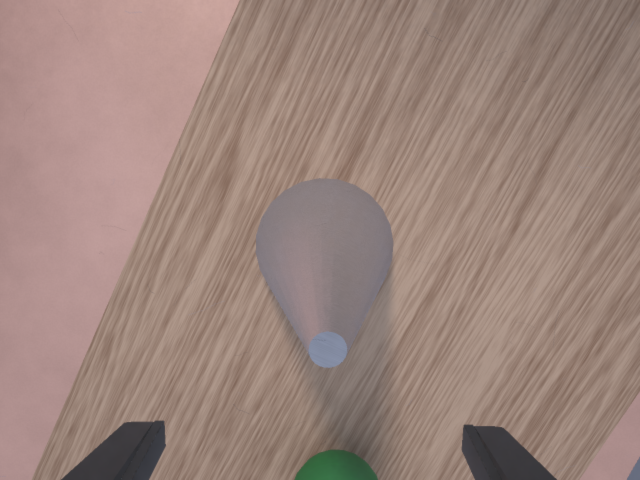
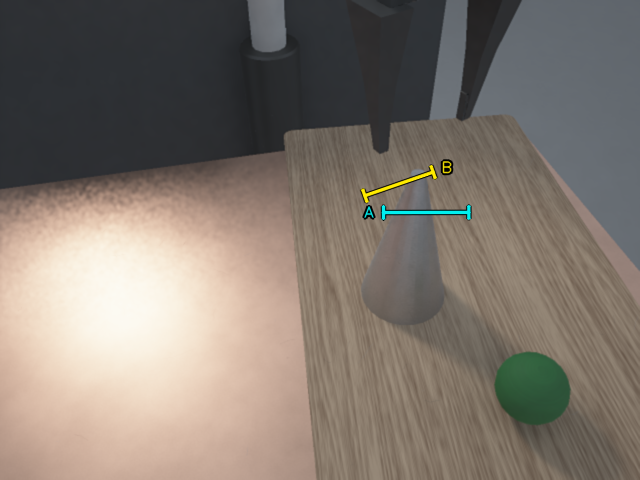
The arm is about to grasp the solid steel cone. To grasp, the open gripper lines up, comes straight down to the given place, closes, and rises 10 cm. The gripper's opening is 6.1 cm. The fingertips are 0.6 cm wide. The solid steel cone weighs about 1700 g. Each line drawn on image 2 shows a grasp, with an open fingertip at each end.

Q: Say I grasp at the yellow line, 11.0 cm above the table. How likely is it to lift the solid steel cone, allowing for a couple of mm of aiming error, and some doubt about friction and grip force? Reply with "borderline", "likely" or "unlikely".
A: unlikely
